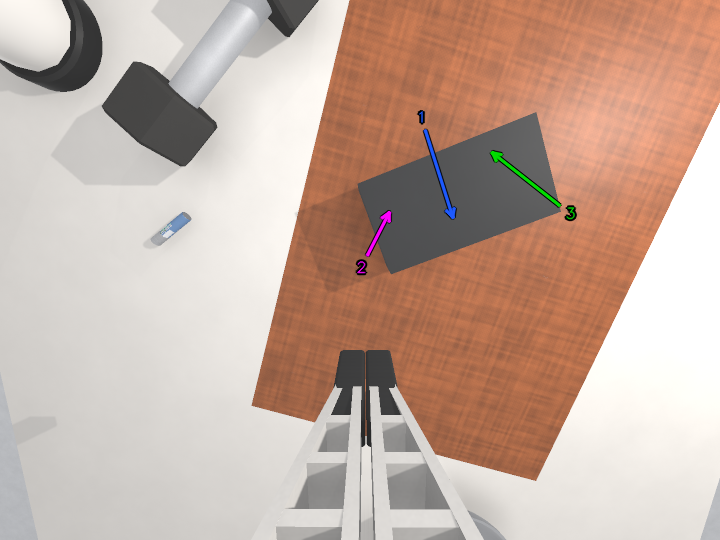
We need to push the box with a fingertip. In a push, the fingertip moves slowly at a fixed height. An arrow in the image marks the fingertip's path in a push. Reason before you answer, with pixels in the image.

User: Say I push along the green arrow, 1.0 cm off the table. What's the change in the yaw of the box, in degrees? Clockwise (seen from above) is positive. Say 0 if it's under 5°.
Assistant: Center of mass: (450, 200)
Path: (559, 205) to (492, 152)
Looking along the push, its line passes 6.0 cm right of the center of mass.
Pushing on the right turns it counterclockwise.
Answer: -22
